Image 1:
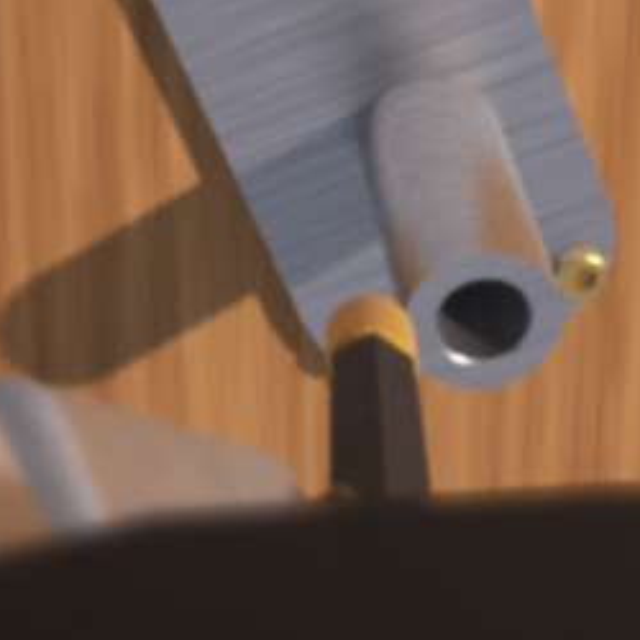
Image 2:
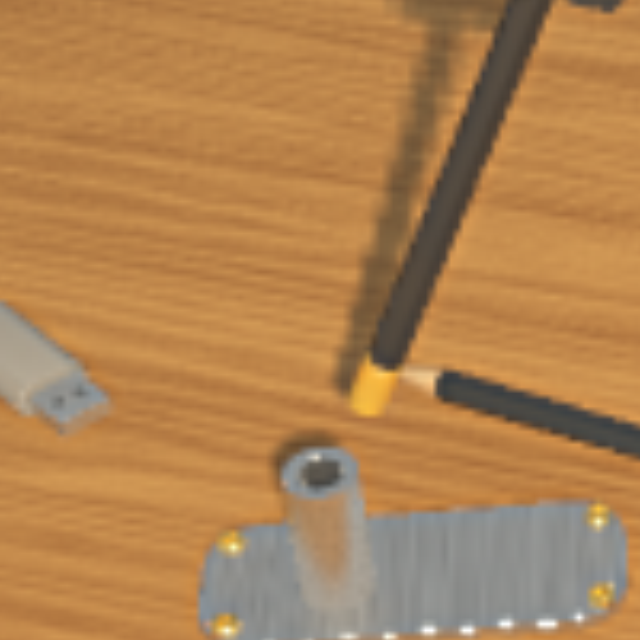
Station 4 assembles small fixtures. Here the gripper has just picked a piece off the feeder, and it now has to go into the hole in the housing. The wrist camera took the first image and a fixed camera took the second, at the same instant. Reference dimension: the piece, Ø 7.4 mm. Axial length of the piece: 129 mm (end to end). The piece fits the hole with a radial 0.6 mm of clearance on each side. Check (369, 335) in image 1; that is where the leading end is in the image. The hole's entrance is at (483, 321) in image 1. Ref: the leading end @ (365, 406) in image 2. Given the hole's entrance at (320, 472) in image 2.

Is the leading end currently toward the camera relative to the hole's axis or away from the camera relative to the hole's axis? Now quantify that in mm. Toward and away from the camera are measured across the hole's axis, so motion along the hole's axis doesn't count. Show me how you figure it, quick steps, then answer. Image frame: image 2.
Image 2: leading end at (365, 406), hole at (320, 472)
Image 1: leading end at (369, 335), hole at (483, 321)
Let g be the gap along the axis, d the offset away from image 2's camera, and s the offset to the right in image 2
s ≈ 10.2 mm
In image 2 it looks 11.2 mm out along the axis: 0.74 g + 0.67 d - 0.01 s = 11.2
In image 1 it looks -9.5 mm across the axis (right is positive): -0.98 d - 0.22 s = -9.5
Solving: g = 8.6 mm, d = 7.4 mm
Final answer: Away, 7.4 mm

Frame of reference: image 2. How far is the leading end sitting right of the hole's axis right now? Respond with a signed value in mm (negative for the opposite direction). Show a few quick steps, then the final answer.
Leading end at (365, 406), hole at (320, 472)
Gap along the axis ≈ 8.5 mm
Pushed straight in, it lands at (370, 438)
Its miss has a component of 54.3 px right
Scale that way ≈ 5.33 px/mm
Offset = 54.3 / 5.33 = 10.2 mm
Final answer: 10.2

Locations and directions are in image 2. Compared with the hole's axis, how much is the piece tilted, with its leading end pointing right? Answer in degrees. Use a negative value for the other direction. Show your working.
Leading end at (365, 406)
50 mm back along its center line: (443, 215)
If it were straight, that would be at (337, 201)
The difference has a component of 103.2 px right
At about 5.59 px/mm, that's 103.2 / 5.59 = 18.5 mm
Its rear end leans asin(18.5 / 50) = 22° that way, so its leading end points left
Final answer: -22

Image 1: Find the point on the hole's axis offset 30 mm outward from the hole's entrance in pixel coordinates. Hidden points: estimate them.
(553, 553)

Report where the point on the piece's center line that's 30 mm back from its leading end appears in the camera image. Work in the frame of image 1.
(375, 445)

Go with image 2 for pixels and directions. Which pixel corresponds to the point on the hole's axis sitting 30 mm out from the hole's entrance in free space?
(302, 354)

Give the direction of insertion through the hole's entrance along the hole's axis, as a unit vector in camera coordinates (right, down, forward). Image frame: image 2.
[-0.05, 0.78, 0.62]

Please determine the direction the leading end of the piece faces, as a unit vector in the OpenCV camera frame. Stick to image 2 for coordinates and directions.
[-0.42, 0.73, 0.54]

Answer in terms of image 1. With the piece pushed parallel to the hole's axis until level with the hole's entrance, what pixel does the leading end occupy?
(356, 277)

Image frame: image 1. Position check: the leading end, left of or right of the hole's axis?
Left

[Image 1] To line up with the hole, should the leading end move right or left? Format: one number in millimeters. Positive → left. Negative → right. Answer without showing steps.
-9.9

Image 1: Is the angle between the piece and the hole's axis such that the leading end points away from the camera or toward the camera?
Away

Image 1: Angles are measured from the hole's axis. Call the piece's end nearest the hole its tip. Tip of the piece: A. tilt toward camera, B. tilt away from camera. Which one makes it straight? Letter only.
A
